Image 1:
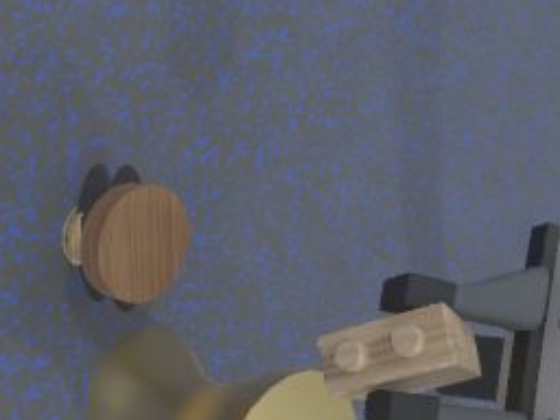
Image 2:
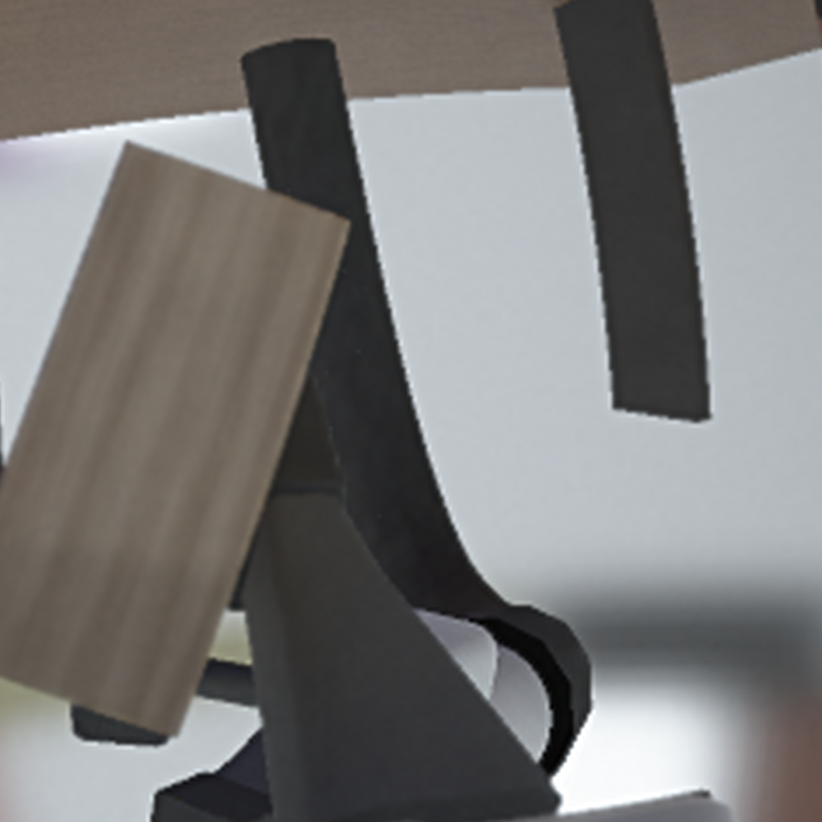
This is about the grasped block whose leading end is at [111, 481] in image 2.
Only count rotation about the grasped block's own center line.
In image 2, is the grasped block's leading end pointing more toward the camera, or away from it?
Away
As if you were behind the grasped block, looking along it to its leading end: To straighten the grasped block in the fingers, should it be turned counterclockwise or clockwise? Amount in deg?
Counterclockwise, 20 degrees
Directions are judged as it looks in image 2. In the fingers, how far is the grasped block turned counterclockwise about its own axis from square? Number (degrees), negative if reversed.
-20
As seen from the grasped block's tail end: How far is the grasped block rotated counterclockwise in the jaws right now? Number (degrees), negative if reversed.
-20
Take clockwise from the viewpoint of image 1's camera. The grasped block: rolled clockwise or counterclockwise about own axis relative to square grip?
Counterclockwise
